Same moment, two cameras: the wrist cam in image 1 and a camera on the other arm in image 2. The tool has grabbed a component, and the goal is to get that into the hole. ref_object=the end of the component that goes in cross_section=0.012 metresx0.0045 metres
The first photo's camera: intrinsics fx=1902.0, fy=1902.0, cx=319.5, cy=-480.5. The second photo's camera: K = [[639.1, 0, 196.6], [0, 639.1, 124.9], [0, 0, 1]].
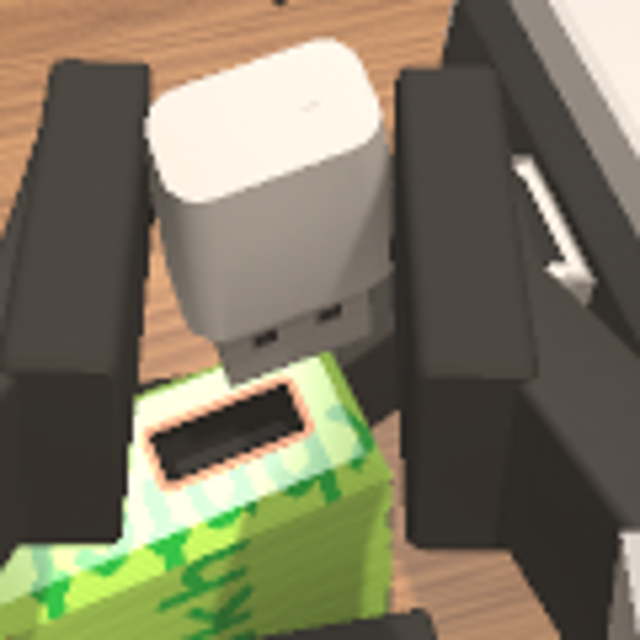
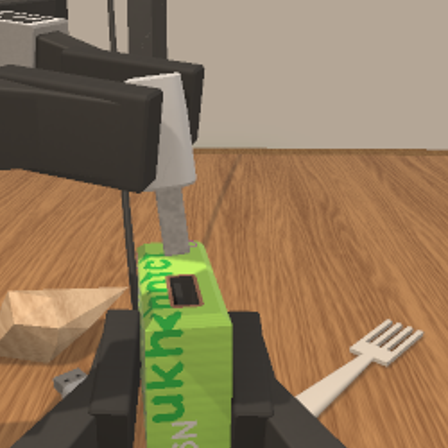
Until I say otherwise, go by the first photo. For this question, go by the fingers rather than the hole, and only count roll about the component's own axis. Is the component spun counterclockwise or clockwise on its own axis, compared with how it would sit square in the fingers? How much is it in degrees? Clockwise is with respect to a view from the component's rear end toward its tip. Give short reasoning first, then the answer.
Across its tip, its midline runs from (221, 364) to (362, 310)
Square in the fingers, that would run from (217, 339) to (367, 335)
So it's rolled about 20° counterclockwise
Answer: counterclockwise, 20°
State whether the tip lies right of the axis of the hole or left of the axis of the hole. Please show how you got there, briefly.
Tip at (292, 337), hole at (227, 432)
Gap along the axis ≈ 11.5 mm
Pushed straight in, it lands at (295, 427)
Its miss has a component of 67.5 px right
Scale that way ≈ 12.11 px/mm
Offset = 67.5 / 12.11 = 5.6 mm
Answer: right
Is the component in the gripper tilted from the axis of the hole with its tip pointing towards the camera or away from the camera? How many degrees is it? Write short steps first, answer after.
Tip at (292, 337)
30 mm back along its center line: (263, 121)
If it were straight, that would be at (285, 68)
The difference has a component of 47.6 px towards the camera
At about 10.83 px/mm, that's 47.6 / 10.83 = 4.4 mm
Its rear end leans asin(4.4 / 30) = 8° that way, so its tip points away from the camera
Answer: away, 8°
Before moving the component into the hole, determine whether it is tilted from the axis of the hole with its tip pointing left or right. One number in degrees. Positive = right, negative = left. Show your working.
Tip at (292, 337)
30 mm back along its center line: (263, 121)
If it were straight, that would be at (285, 68)
The difference has a component of 24.8 px left
At about 14.14 px/mm, that's 24.8 / 14.14 = 1.8 mm
Its rear end leans asin(1.8 / 30) = 3° that way, so its tip points right
Answer: 3
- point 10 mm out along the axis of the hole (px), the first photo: (223, 355)
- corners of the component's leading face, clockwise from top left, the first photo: (212, 339), (352, 286), (373, 335), (230, 391)
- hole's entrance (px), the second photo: (183, 290)
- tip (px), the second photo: (176, 245)
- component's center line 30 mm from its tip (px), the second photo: (153, 79)
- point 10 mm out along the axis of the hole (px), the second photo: (183, 241)
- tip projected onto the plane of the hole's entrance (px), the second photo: (177, 303)
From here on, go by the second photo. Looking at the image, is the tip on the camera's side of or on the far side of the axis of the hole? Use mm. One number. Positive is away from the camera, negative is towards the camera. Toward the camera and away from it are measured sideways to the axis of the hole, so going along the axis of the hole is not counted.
-5.4
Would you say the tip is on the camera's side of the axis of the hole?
yes
